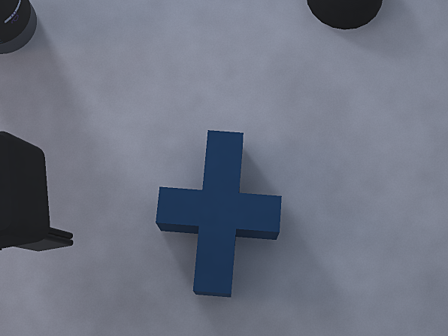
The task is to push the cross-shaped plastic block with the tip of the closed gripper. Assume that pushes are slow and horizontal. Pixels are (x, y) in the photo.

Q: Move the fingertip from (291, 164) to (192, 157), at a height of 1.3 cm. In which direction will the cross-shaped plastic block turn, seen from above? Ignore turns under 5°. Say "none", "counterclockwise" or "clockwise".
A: counterclockwise
